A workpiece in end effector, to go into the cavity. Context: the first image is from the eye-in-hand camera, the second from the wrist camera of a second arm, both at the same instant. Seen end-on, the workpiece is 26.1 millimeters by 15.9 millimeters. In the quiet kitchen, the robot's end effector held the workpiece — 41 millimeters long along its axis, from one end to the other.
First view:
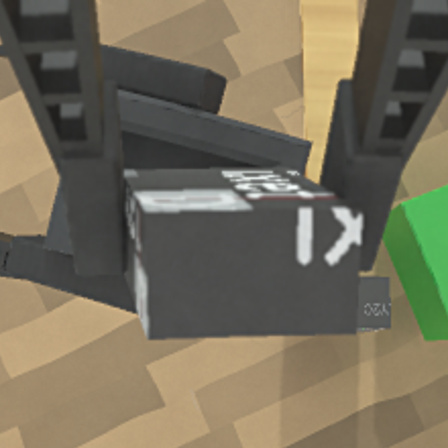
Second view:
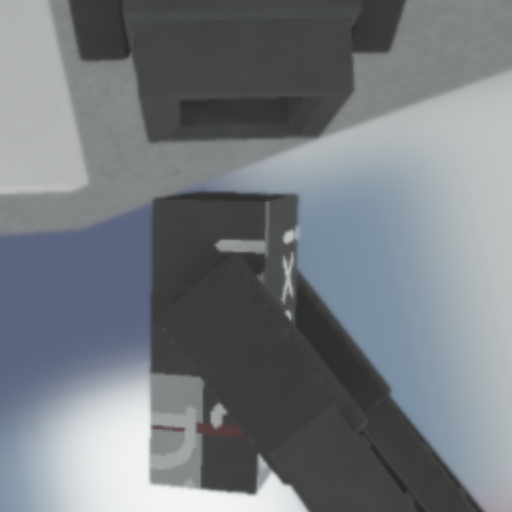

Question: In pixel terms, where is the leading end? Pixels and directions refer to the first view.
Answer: (206, 218)
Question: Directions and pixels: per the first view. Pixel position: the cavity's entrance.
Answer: (175, 196)
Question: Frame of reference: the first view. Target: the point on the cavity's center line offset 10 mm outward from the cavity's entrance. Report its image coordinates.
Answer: (174, 200)
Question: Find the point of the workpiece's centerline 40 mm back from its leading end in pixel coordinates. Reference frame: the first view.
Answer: (253, 272)
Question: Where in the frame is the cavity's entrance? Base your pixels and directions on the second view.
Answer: (239, 119)
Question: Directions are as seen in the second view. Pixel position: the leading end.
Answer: (230, 195)
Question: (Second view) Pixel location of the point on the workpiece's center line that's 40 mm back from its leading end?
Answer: (223, 460)
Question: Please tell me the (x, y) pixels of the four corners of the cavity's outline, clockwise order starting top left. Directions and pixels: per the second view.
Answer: (179, 102), (309, 98), (290, 133), (180, 136)
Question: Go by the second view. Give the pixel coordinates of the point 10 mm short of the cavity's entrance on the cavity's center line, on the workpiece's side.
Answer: (242, 188)
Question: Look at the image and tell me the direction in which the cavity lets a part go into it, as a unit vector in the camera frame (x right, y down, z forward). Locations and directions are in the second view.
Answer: [-0.03, -1.00, -0.01]
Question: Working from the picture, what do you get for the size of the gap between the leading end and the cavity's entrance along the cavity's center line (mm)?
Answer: 10.3 mm
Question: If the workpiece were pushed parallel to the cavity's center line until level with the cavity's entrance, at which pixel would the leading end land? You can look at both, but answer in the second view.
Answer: (227, 126)
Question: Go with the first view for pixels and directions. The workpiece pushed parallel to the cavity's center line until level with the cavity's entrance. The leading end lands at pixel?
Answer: (205, 214)
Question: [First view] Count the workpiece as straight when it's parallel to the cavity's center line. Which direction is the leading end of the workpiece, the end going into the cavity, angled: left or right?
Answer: left
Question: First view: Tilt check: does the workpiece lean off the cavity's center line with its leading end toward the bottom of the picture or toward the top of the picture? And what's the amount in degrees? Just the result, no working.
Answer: up, 5°
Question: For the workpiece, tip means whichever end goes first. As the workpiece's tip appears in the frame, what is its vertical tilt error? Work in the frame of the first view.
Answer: Tip tilted up
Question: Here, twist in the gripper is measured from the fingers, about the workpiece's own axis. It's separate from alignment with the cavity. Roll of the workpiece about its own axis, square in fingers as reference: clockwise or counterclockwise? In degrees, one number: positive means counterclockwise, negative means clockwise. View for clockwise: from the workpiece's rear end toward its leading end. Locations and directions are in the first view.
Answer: -1
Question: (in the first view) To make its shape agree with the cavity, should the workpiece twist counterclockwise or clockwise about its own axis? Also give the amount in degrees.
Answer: clockwise, 16°
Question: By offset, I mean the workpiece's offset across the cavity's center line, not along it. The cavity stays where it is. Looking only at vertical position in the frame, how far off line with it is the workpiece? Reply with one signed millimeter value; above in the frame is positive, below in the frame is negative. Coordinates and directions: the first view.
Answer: -2.8 mm
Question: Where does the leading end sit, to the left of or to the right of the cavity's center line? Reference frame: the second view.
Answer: left
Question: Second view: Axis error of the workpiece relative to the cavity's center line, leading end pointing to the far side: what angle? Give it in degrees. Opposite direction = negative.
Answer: -9
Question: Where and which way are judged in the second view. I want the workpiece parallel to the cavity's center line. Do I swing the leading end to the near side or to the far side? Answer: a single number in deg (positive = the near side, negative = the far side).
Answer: -9
